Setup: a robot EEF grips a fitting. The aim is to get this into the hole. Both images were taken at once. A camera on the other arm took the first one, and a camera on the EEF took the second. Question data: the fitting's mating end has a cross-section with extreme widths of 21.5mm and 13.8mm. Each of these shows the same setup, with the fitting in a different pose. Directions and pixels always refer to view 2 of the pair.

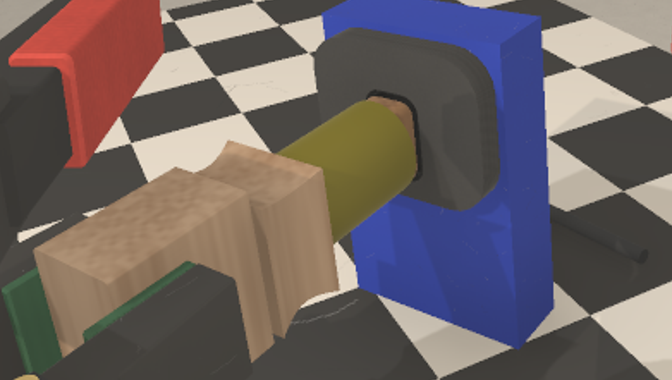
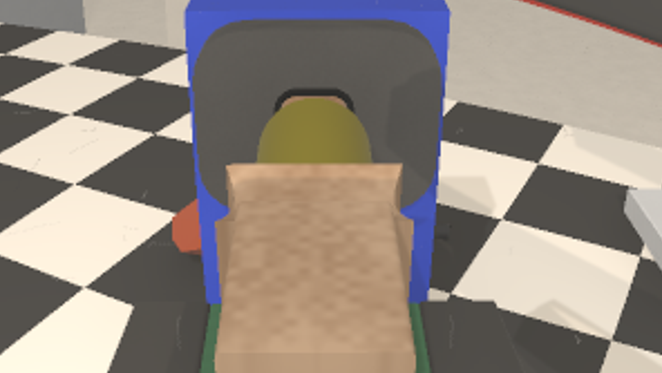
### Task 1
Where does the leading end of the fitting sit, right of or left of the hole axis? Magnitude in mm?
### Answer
0 mm
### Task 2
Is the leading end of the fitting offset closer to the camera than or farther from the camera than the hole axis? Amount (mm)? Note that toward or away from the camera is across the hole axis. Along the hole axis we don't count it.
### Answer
0 mm
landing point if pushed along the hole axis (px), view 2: (314, 141)

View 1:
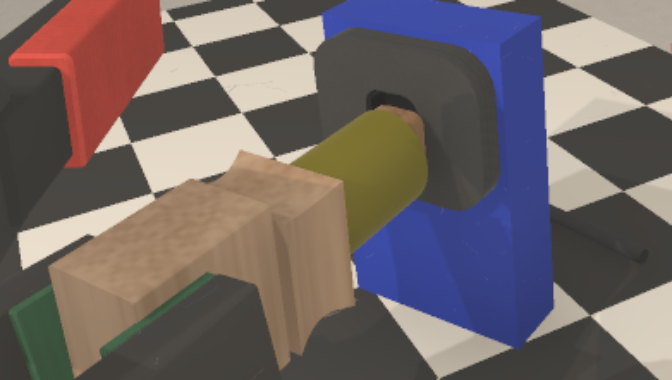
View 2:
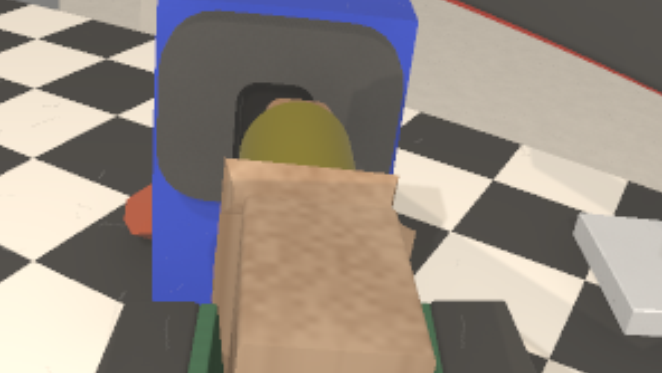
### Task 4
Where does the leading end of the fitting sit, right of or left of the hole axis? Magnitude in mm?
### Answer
5 mm right
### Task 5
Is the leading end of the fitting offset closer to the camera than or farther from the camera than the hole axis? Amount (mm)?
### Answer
0 mm
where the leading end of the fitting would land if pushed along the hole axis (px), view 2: (294, 139)

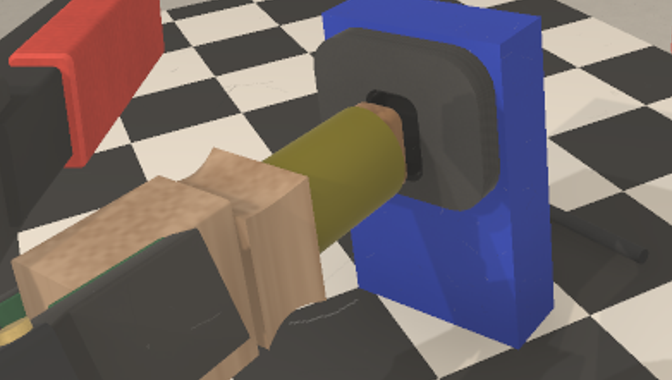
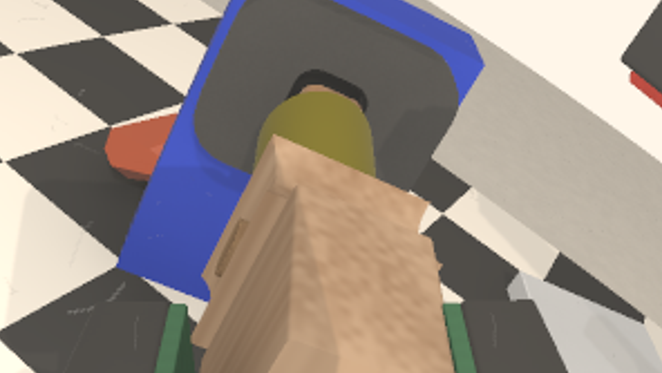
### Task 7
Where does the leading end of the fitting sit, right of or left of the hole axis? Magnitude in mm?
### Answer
0 mm
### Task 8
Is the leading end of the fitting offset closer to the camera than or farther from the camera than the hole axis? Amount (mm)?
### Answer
0 mm
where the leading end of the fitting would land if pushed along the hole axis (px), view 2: (315, 123)

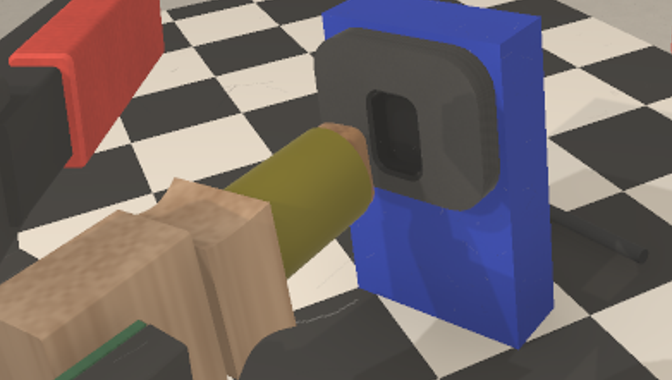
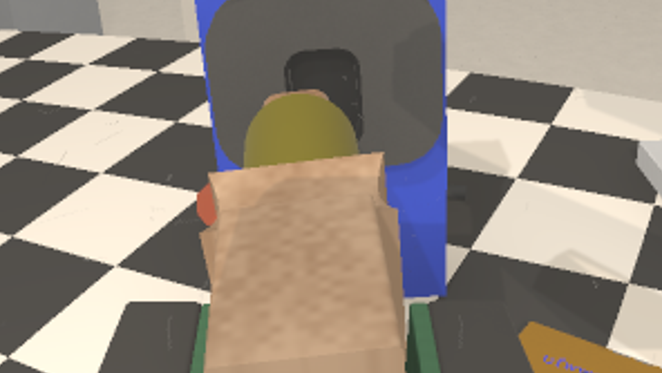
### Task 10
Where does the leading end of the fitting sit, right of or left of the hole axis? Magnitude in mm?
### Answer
5 mm left
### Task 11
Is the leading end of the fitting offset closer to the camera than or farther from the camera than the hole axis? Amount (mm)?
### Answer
3 mm farther
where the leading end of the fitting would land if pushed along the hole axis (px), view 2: (301, 114)
